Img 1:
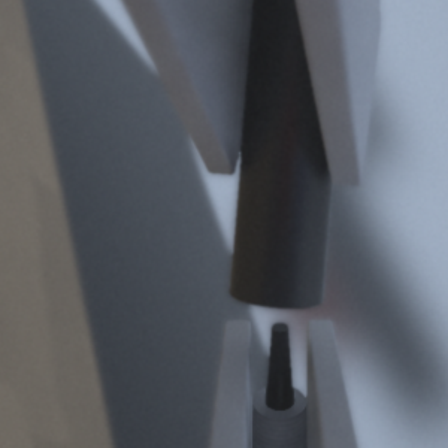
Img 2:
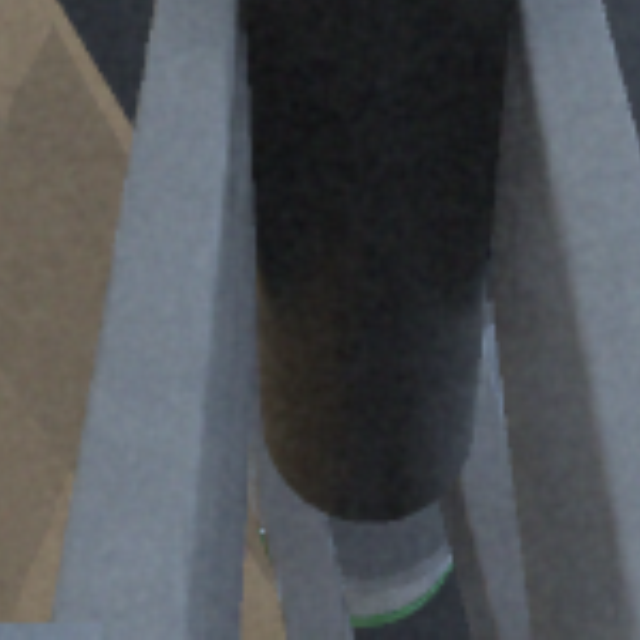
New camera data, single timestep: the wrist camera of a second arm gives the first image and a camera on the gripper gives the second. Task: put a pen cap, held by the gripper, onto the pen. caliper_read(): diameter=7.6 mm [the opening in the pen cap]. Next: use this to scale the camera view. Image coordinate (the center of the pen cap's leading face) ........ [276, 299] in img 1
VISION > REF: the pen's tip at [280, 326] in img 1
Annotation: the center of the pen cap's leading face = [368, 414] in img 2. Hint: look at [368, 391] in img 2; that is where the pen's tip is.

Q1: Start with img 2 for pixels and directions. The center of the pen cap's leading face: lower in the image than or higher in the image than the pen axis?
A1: Lower
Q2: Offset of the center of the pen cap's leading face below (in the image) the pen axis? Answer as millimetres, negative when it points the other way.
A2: 1.5
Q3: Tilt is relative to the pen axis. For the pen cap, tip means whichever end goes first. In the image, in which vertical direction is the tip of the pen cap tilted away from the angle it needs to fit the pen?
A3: Down
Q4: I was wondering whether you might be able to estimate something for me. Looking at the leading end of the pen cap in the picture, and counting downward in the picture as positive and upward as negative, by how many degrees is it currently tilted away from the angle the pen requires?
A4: +19.4°
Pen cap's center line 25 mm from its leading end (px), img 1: [296, 57]
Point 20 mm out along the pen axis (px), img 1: [280, 150]
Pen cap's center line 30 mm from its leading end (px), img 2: [377, 26]
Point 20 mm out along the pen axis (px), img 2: [373, 324]
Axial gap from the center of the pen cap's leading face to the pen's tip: 4.2 mm
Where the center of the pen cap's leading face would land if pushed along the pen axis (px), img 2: [367, 425]
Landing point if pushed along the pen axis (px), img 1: [276, 334]
